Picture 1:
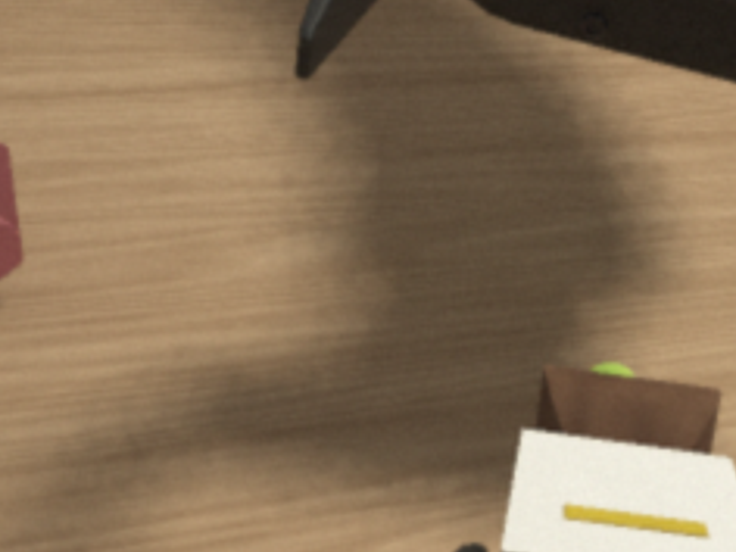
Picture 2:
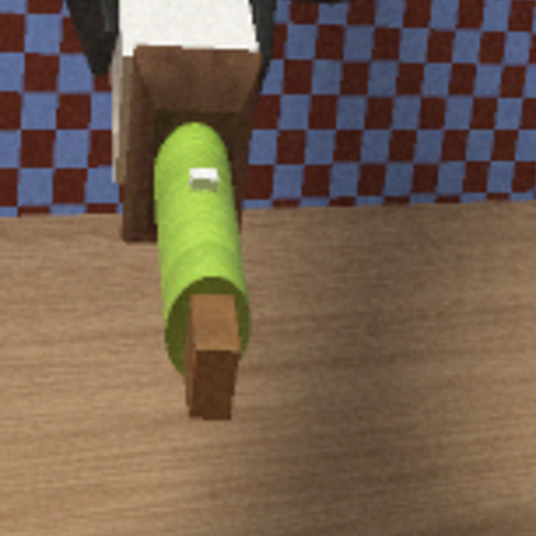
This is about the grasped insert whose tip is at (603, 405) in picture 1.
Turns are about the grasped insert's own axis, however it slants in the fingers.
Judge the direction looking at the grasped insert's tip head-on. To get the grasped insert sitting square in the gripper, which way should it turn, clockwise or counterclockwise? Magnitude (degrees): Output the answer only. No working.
10 degrees clockwise

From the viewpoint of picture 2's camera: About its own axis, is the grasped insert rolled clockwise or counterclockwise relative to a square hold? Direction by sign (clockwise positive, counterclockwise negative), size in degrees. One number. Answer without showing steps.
-10

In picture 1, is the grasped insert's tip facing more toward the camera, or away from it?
away
